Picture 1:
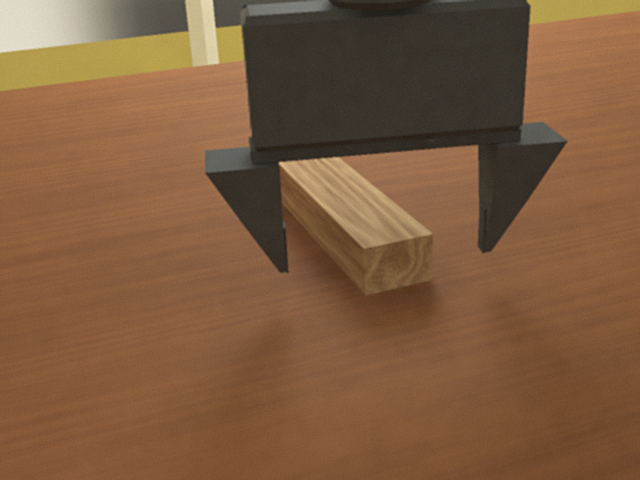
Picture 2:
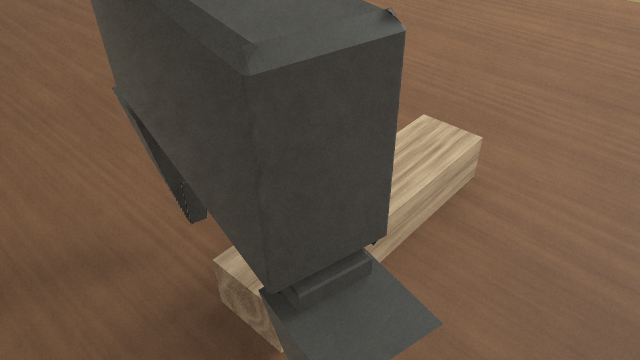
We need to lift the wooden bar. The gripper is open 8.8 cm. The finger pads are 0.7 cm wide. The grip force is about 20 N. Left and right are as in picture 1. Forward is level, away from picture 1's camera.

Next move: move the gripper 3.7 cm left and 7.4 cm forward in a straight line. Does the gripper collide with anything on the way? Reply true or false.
false
